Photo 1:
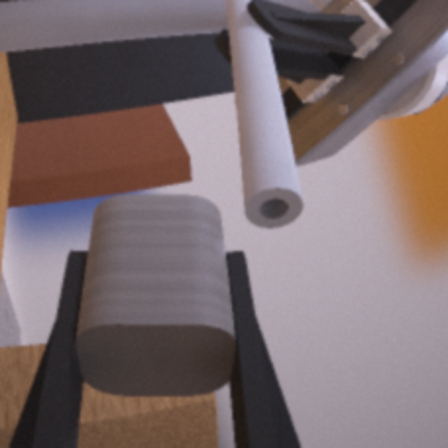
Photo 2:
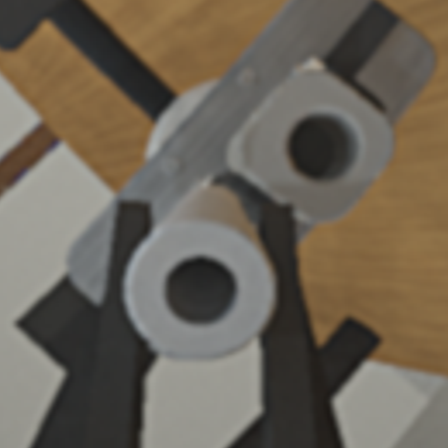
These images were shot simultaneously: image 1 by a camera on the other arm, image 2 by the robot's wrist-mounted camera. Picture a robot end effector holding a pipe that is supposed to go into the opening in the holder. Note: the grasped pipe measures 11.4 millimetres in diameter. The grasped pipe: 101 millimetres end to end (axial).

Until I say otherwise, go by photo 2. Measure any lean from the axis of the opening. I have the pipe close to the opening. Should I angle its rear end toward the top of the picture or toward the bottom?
Top

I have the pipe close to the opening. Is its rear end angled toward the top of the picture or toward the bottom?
Bottom

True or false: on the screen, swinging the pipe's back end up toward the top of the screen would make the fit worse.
False

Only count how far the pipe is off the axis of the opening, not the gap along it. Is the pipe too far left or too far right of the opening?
left

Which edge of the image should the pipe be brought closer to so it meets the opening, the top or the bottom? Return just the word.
top

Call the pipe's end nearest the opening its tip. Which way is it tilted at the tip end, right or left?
right

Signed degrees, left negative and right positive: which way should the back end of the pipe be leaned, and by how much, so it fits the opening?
+3°
